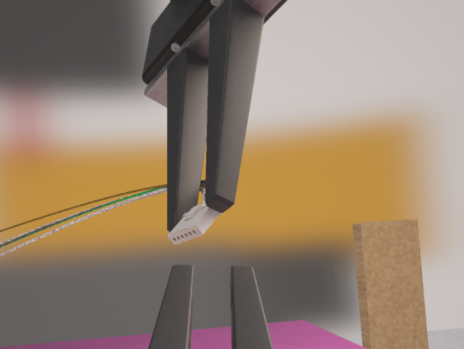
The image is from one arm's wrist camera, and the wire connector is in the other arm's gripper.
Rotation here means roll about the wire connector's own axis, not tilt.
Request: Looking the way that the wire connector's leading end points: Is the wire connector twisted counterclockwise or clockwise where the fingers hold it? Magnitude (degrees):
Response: Counterclockwise, 8°

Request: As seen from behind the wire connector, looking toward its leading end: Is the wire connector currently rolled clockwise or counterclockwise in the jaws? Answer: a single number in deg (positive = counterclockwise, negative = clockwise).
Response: 8
